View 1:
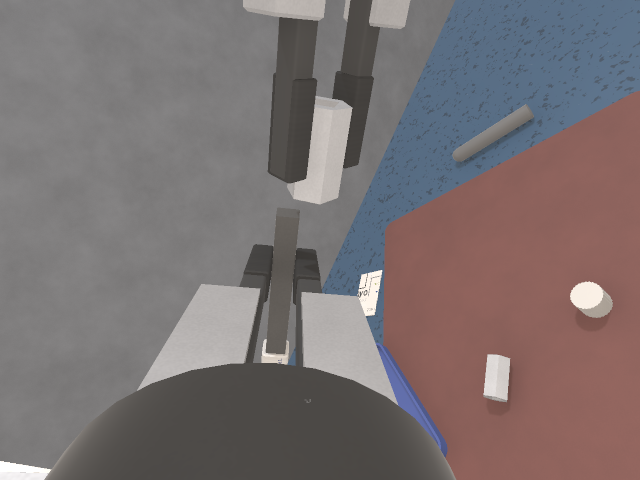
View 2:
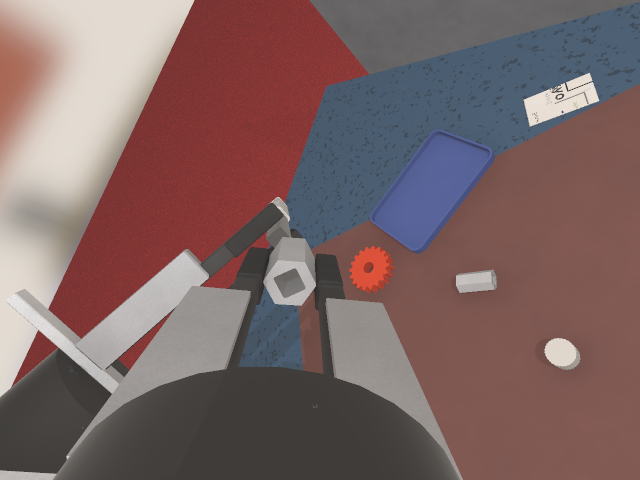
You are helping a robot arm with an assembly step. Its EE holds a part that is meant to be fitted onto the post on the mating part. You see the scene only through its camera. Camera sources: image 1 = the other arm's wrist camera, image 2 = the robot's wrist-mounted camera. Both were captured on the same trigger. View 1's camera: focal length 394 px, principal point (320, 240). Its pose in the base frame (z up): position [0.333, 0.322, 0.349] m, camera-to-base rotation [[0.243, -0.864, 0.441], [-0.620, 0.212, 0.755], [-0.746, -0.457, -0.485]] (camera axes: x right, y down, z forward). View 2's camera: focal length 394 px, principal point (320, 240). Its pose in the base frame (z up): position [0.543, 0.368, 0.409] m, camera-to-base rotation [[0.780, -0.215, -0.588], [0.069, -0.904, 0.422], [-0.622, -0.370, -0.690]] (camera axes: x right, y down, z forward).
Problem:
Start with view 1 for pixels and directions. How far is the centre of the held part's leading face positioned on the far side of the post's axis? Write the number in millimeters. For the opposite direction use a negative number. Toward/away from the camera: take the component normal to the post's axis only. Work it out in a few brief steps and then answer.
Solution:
Leading end at (312, 193), post at (288, 212)
Gap along the axis ≈ 9.2 mm
Pushed straight on, it lands at (309, 214)
Its miss has a component of 0.8 px to the far side
Scale that way ≈ 0.9 px/mm
Offset = 0.8 / 0.9 = 0.9 mm
Final answer: +0.9

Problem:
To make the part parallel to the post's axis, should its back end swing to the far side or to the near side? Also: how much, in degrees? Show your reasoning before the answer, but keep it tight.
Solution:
If it were straight, the part would be seen about 71° from end-on
It's seen about 66° from end-on
Its back end leans 71 - 66 = 5° to the near side, so its leading end points to the far side
Final answer: far side, 5 deg

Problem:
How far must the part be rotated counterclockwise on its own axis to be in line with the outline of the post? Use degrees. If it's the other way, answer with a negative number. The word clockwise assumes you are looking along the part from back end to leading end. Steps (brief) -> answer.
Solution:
Across its leading end, its midline runs from (288, 188) to (336, 198)
Matched to the post, that would run from (287, 190) to (336, 195)
So it's rolled about 14° clockwise
Final answer: +14
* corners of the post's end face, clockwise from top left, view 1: (277, 207), (299, 209), (299, 218), (275, 216)
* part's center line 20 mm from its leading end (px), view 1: (318, 145)
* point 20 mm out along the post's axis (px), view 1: (292, 165)
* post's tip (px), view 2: (279, 239)
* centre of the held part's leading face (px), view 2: (292, 256)
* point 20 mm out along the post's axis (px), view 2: (279, 248)
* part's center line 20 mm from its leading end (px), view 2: (291, 270)
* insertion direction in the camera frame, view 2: [-0.11, -0.20, 0.97]
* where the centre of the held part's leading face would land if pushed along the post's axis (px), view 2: (291, 251)
